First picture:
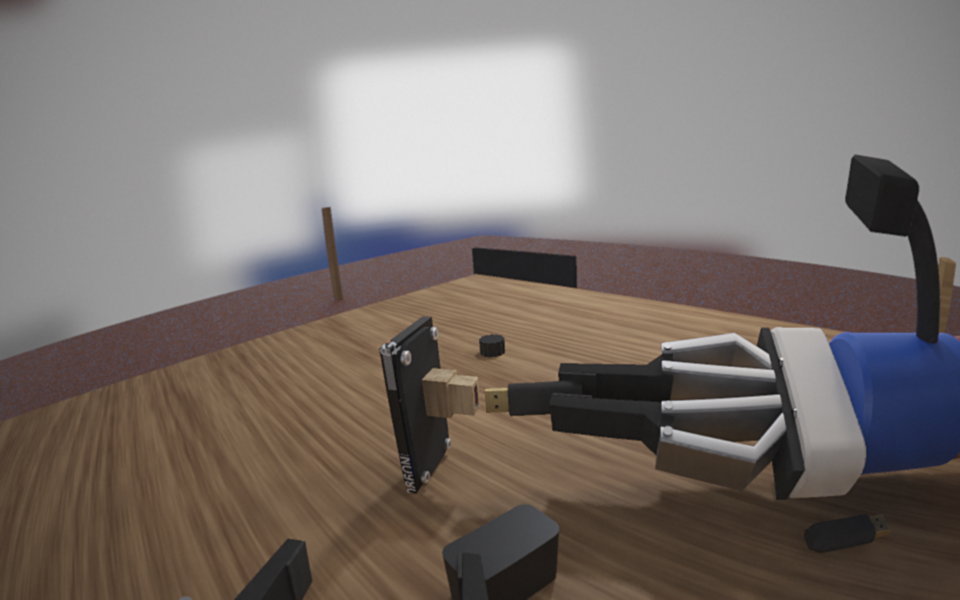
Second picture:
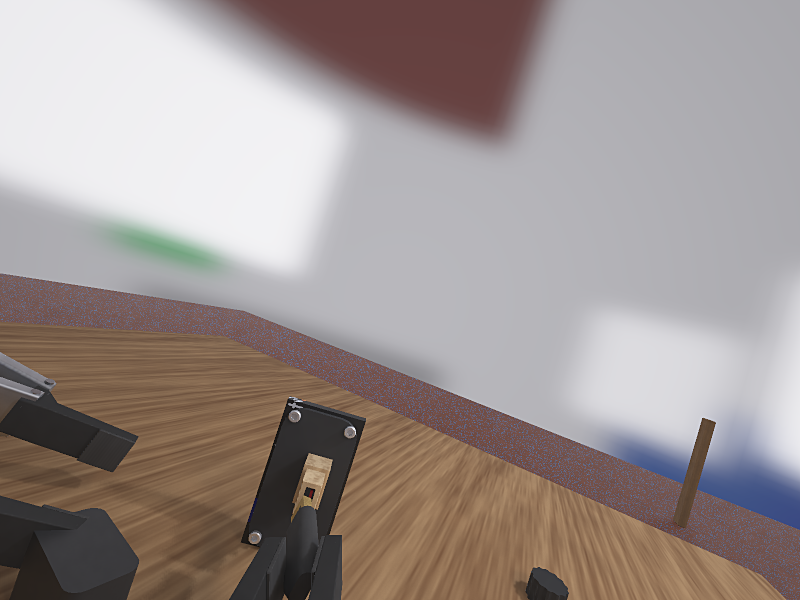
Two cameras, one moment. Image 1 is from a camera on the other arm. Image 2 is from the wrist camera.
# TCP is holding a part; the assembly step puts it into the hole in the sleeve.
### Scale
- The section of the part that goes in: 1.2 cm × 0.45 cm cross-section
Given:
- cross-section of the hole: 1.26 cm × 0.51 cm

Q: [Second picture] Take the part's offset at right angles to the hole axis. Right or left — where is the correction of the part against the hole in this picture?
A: Right
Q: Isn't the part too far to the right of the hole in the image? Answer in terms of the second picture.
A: No
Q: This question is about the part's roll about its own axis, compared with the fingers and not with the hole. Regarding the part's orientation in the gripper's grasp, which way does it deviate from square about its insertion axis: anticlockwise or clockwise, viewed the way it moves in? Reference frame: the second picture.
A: Clockwise
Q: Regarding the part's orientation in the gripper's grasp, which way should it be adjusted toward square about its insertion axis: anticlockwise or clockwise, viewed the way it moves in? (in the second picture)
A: Anticlockwise
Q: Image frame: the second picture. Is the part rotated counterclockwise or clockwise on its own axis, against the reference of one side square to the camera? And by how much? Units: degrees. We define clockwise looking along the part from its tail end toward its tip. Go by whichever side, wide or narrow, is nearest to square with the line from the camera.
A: clockwise, 30.9 deg
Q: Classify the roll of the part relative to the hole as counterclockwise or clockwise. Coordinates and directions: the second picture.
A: clockwise
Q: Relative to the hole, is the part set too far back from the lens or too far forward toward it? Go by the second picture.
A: Too far back from the lens, 1.2 mm.
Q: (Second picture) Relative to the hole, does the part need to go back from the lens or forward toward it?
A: Forward toward the lens, 1.2 mm.
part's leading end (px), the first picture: x=485, y=400
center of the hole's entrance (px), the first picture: x=476, y=396
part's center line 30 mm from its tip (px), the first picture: x=543, y=398
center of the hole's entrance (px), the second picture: x=307, y=499
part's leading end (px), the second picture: x=301, y=507
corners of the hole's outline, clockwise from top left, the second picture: x=306, y=486, x=315, y=489, x=308, y=513, x=298, y=510
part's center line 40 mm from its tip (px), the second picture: x=301, y=568
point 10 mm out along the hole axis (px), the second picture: x=303, y=511
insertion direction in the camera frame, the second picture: [-0.09, 0.01, 1.00]
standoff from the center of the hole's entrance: 5.7 mm
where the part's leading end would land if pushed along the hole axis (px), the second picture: x=303, y=501
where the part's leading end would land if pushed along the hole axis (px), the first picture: x=475, y=399
